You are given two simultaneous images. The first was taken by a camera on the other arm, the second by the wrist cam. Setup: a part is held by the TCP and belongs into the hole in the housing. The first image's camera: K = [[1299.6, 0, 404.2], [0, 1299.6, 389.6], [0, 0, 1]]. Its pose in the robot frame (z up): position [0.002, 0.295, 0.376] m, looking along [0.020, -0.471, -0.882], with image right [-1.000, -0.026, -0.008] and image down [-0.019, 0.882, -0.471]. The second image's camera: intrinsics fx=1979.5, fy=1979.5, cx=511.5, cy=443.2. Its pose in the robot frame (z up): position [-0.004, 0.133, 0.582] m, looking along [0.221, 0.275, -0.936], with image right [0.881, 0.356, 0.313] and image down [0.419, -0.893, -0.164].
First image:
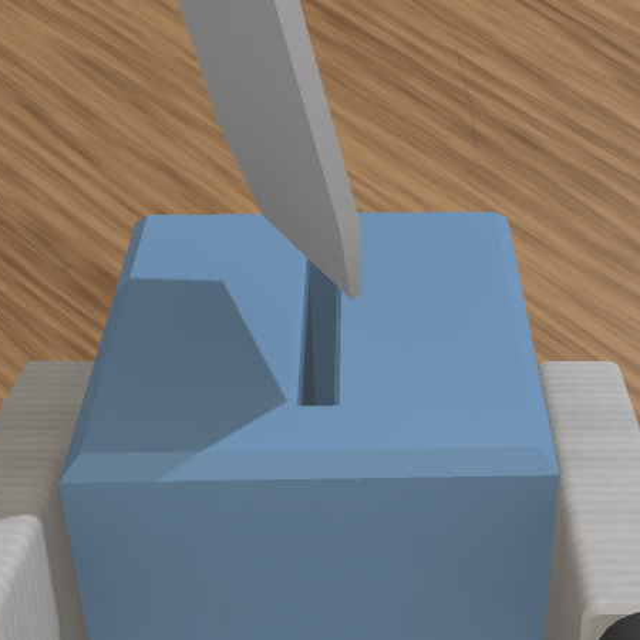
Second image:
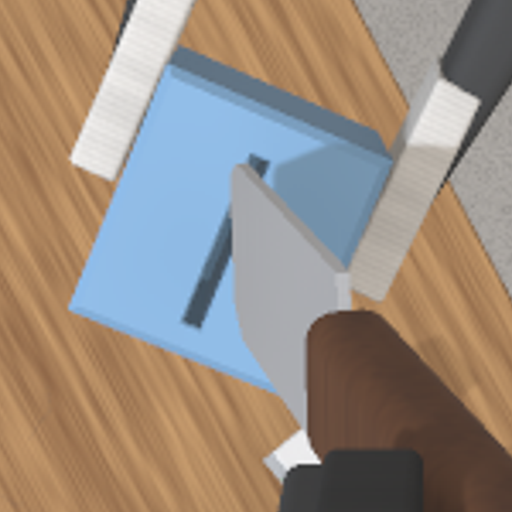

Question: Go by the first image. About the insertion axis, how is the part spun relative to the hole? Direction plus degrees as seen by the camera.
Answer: CCW 25°
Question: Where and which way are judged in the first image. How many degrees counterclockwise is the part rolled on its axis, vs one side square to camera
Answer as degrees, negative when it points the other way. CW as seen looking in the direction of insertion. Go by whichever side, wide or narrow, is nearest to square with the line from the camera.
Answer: 15
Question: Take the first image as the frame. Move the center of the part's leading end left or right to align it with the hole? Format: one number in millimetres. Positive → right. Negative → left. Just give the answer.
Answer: 0.8
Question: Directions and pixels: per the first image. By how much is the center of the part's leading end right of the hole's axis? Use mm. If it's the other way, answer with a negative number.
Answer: -0.8
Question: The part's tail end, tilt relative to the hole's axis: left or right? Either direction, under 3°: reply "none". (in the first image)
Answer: left
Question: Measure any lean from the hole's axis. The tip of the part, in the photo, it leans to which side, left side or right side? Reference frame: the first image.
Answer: right
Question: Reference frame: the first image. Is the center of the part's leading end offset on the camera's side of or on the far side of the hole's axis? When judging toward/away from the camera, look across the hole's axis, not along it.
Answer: camera's side
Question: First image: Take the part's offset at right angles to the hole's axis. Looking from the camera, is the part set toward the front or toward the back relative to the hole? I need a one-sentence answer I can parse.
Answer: It is set toward the front.
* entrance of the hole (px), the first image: (319, 308)
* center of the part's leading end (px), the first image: (307, 252)
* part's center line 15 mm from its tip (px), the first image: (258, 91)
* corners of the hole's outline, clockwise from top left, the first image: (307, 232), (338, 232), (333, 402), (296, 402)
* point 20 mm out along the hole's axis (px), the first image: (311, 100)
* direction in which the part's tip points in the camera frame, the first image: [0.22, 0.80, 0.56]
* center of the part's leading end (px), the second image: (234, 240)
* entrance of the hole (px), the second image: (226, 243)
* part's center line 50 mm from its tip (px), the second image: (306, 331)
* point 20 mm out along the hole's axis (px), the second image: (223, 264)
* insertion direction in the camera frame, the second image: [-0.12, -0.26, 0.96]
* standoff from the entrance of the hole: 7.0 mm
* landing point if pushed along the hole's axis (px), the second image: (235, 233)
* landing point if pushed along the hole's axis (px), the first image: (310, 320)
